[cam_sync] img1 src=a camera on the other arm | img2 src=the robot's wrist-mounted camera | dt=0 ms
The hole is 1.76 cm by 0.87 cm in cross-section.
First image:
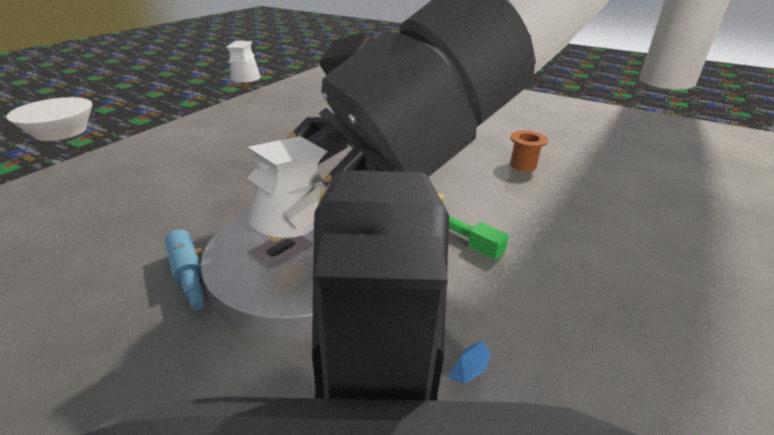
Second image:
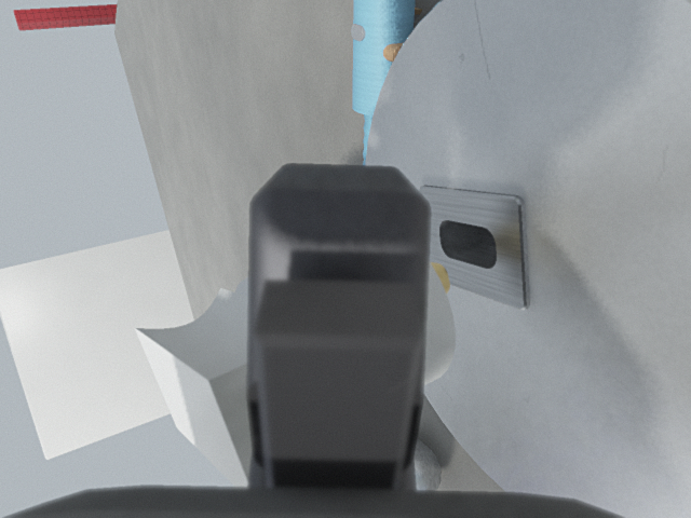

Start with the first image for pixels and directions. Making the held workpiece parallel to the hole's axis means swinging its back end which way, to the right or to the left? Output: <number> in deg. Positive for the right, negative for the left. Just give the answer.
-11
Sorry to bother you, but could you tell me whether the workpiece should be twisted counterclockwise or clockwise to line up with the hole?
Clockwise
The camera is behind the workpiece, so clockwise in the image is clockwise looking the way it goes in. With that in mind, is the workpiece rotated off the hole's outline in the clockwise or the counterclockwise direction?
It's rotated off in the counterclockwise direction.
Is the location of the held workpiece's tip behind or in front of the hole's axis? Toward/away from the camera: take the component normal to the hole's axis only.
in front
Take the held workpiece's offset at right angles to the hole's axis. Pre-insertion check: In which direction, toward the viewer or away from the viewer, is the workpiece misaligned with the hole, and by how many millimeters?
Toward the viewer, 4 mm
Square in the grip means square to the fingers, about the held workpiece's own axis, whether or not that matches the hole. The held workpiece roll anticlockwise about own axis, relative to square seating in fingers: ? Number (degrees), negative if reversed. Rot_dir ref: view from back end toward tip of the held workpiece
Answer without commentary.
23
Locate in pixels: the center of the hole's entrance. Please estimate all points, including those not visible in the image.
(280, 247)
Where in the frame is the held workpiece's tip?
(281, 235)
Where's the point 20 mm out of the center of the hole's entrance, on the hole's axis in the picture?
(276, 218)
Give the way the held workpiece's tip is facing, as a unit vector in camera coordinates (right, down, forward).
[-0.20, 0.84, 0.51]
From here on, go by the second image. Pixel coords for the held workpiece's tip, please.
(421, 274)
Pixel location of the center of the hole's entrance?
(466, 243)
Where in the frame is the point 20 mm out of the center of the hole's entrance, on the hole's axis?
(384, 269)
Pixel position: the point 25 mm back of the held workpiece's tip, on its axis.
(324, 330)
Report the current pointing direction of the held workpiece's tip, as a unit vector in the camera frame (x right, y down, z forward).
[0.76, -0.38, 0.52]
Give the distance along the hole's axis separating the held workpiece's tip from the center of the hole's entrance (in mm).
11
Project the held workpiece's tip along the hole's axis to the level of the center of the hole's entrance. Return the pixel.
(465, 260)
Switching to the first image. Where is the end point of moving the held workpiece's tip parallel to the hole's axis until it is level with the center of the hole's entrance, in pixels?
(283, 251)
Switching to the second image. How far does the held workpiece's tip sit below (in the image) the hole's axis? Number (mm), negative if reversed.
3
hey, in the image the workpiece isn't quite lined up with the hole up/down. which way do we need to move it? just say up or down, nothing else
up
